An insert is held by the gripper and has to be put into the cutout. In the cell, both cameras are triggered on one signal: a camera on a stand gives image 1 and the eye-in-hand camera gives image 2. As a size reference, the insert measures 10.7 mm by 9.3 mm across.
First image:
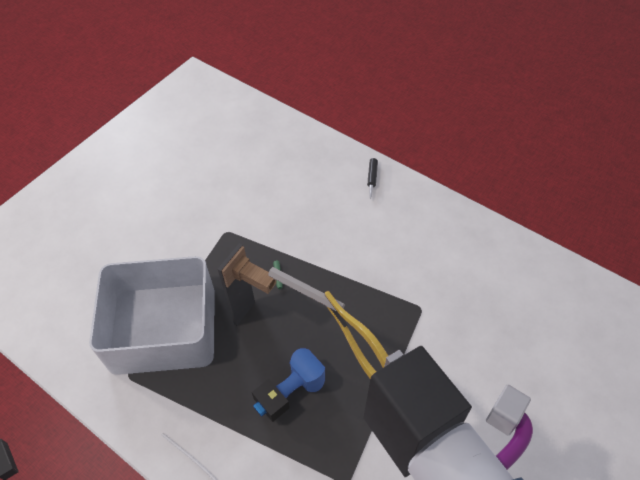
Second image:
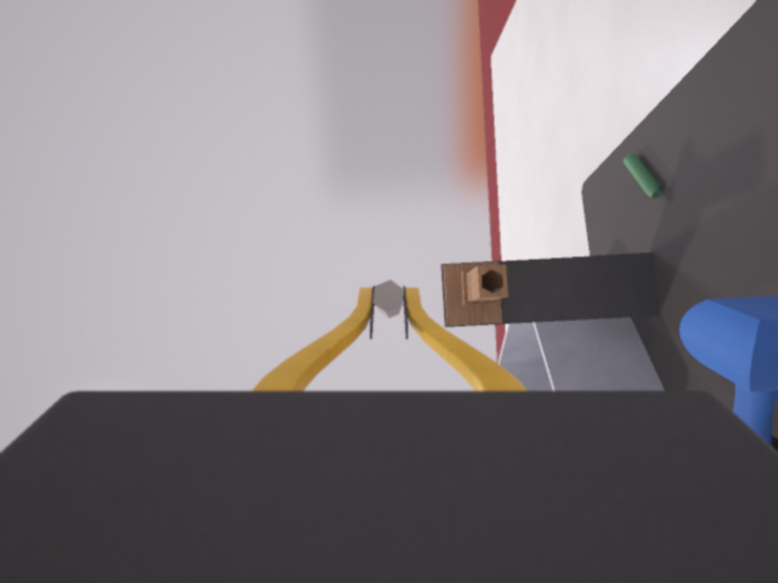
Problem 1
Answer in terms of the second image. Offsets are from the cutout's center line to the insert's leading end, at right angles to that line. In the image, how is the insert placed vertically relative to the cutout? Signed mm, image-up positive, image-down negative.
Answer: -14 mm

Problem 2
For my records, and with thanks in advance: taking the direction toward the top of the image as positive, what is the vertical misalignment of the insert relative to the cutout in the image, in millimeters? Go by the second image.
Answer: -14 mm

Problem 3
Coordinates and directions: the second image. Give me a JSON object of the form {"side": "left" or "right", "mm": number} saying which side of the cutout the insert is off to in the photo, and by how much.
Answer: {"side": "left", "mm": 52}

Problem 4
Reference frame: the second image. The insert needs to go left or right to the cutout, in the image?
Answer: Right

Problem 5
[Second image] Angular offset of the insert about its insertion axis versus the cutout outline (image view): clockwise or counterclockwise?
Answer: clockwise

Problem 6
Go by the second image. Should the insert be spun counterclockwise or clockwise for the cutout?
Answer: Counterclockwise
